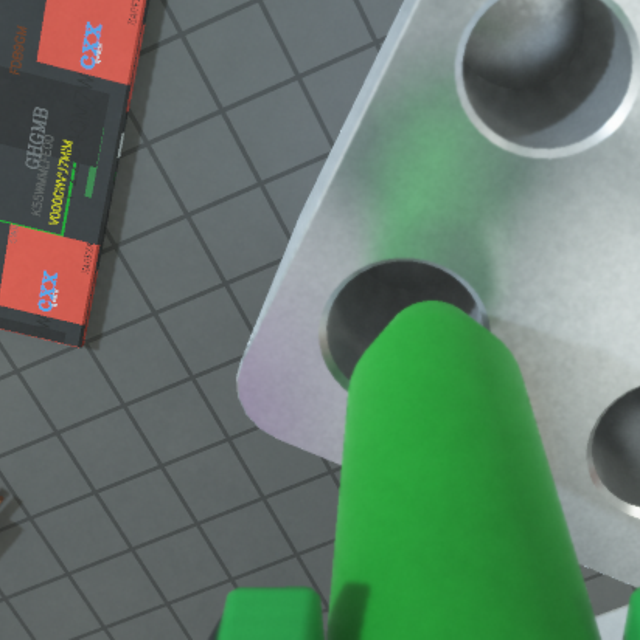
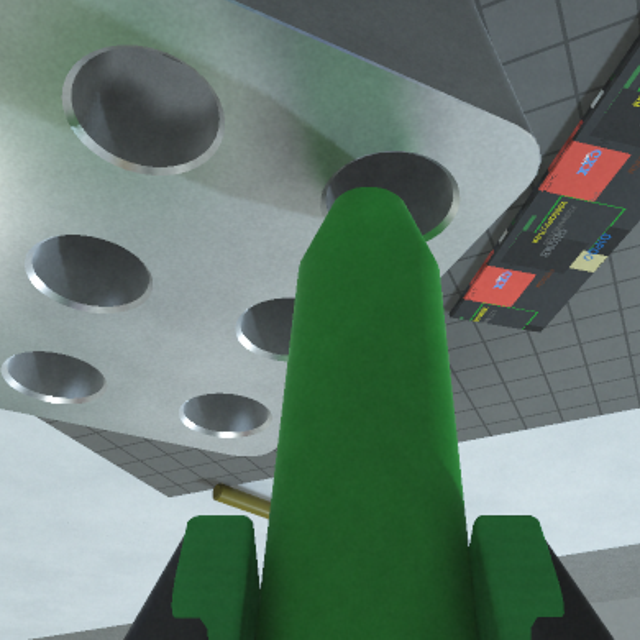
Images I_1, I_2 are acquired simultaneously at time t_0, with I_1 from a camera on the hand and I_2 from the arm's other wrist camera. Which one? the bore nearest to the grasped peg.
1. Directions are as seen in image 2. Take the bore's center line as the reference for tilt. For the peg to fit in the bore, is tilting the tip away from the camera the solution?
Yes

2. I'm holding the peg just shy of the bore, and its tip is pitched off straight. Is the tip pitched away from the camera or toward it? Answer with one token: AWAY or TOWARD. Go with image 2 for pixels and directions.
TOWARD

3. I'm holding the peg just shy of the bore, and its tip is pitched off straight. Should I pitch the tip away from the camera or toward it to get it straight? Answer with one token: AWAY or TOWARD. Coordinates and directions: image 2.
AWAY

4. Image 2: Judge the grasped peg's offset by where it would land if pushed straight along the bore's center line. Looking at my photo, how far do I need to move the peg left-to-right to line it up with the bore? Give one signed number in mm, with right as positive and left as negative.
+4 mm

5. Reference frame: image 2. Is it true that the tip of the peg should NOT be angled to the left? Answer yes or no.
no
